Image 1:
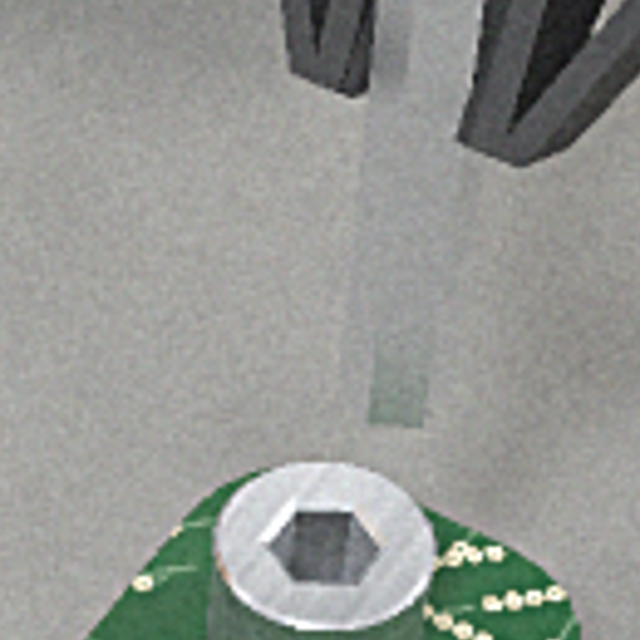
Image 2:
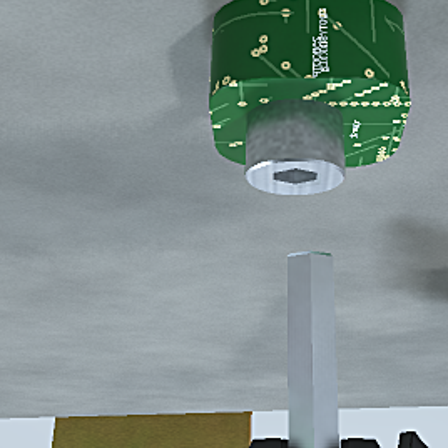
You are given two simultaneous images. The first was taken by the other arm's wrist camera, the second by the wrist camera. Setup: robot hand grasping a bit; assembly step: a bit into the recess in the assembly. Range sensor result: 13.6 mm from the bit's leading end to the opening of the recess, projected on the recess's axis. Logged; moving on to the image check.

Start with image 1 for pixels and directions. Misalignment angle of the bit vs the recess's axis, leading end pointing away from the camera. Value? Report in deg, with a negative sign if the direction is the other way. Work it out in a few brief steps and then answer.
If it were straight, the bit would be seen about 44° from end-on
It's seen about 41° from end-on
Its tail end leans 44 - 41 = 3° nearer to the camera, so its leading end points further from the camera
Answer: 3
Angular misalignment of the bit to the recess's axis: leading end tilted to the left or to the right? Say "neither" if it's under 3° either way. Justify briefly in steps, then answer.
Leading end at (393, 394)
30 mm back along its center line: (434, 73)
If it were straight, that would be at (442, 61)
The difference has a component of 6.2 px to the left
At about 16.11 px/mm, that's 6.2 / 16.11 = 0.4 mm
Its tail end leans asin(0.4 / 30) = 1° that way, so its leading end points to the right
Answer: neither
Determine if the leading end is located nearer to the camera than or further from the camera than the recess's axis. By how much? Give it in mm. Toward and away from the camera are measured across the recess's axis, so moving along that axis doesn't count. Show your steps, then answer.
Image 1: leading end at (393, 394), recess at (324, 541)
Image 2: leading end at (309, 256), recess at (295, 179)
Let g be the gap along the axis, d the offset away from image 1's camera, and s the offset to the right in image 1
s ≈ 3.5 mm
In image 1 it looks 10.9 mm out along the axis: 0.65 g + 0.76 d - 0.01 s = 10.9
In image 2 it looks 11.4 mm out along the axis: 0.94 g - 0.31 d - 0.13 s = 11.4
Solving: g = 13.5 mm, d = 2.8 mm
Answer: further, 2.8 mm
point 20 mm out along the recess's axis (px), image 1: (348, 352)
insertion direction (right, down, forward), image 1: [0.02, 0.56, 0.83]
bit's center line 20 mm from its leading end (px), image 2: (312, 402)
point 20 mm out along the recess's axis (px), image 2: (296, 306)
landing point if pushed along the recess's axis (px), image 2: (308, 170)
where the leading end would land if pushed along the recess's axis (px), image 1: (374, 519)
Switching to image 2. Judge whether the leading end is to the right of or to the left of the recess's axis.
right
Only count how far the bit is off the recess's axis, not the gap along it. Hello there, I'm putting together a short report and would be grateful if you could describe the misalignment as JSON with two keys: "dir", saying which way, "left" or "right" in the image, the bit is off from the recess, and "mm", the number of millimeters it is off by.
{"dir": "right", "mm": 2.1}
